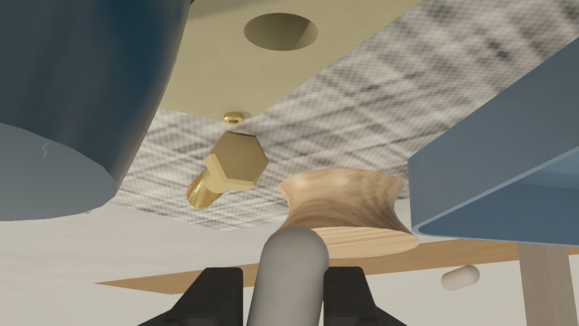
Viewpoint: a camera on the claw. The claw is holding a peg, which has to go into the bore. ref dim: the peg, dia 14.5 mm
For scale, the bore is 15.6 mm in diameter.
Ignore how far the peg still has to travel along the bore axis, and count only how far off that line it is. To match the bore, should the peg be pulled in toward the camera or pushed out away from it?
Pulled in
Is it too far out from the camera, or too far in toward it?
Too far out from the camera, 17.7 mm.
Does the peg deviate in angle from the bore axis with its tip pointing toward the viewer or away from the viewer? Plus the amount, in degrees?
1.4 degrees toward
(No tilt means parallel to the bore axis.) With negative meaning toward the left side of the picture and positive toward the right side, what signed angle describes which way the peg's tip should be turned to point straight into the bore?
-10.5°
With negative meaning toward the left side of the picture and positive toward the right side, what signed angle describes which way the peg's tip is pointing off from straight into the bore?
+10.5°
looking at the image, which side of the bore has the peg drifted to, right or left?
right
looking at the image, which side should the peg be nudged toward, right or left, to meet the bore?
left
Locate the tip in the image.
x=301, y=227
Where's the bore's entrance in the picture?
x=281, y=32
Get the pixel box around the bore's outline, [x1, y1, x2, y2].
[243, 12, 318, 50]
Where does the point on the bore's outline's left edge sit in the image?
x=243, y=32
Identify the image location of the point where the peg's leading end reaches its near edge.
x=301, y=225
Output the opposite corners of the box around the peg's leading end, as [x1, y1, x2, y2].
[294, 225, 307, 228]
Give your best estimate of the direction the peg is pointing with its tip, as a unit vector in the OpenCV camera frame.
[0.18, -0.93, 0.33]
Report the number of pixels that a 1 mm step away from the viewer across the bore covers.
2.4
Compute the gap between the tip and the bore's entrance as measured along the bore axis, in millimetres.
37.1
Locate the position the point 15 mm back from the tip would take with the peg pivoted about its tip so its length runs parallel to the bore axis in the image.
x=301, y=298
